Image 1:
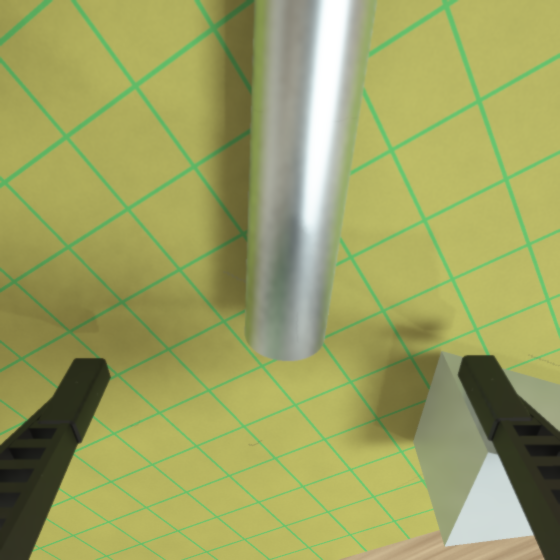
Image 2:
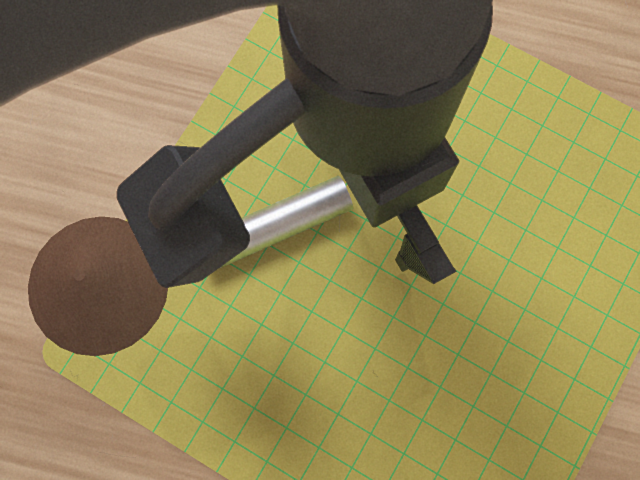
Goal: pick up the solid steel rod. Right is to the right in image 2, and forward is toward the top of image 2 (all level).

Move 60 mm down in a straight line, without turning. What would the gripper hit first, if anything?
The table
